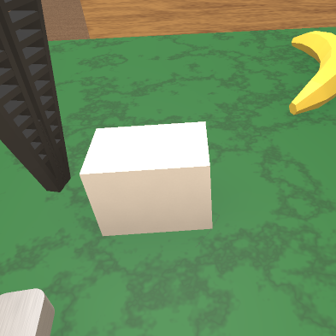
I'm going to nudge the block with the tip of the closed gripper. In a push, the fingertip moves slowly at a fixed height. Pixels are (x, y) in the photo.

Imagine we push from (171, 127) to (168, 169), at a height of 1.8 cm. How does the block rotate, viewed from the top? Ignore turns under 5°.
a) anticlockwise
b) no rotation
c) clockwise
c
